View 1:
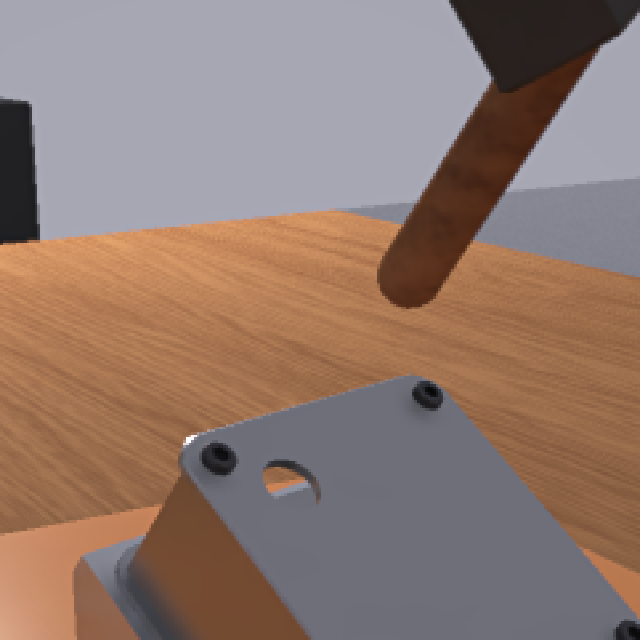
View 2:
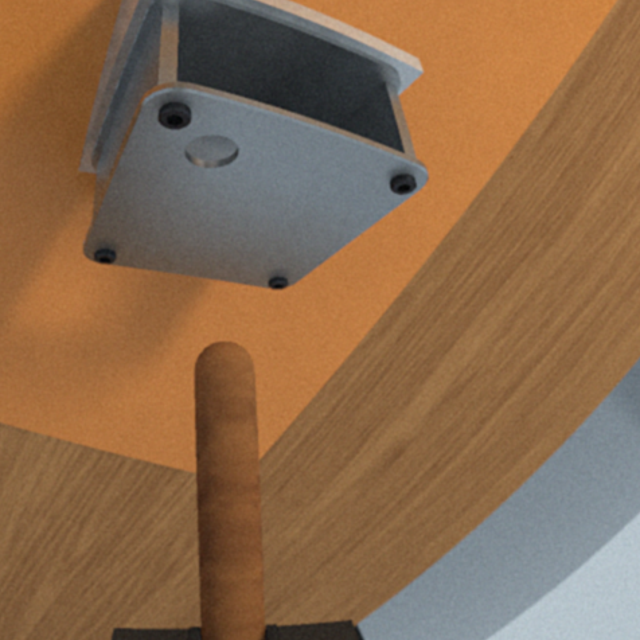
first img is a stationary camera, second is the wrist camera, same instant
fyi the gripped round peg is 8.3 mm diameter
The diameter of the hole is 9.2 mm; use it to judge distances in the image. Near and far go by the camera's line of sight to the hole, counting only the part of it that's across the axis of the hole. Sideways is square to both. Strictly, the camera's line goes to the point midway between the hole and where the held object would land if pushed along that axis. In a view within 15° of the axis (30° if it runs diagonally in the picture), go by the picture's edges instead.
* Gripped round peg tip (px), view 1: [395, 298]
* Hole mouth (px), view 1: [292, 484]
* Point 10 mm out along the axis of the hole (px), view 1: [321, 438]
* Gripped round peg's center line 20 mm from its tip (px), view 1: [471, 179]
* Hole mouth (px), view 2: [211, 152]
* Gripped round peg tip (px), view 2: [223, 343]
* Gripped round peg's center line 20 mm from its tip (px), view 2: [228, 488]
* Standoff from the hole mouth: 35.1 mm
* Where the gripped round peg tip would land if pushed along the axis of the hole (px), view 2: [216, 144]
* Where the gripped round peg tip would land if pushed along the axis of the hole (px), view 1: [283, 473]
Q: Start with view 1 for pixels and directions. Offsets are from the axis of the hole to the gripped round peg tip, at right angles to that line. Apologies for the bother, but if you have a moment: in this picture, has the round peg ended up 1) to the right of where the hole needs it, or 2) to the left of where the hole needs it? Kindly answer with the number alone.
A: 2
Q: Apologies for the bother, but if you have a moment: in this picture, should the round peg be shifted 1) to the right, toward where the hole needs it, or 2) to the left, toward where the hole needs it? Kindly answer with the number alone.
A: 1
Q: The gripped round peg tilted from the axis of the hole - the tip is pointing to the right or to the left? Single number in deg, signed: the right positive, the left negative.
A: 0
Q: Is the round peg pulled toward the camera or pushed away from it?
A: pushed
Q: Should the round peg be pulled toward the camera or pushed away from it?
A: pulled
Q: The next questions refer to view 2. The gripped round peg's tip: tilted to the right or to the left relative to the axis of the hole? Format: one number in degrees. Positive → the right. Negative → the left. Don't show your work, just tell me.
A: 0
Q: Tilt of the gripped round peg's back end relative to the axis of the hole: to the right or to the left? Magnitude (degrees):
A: 0 deg
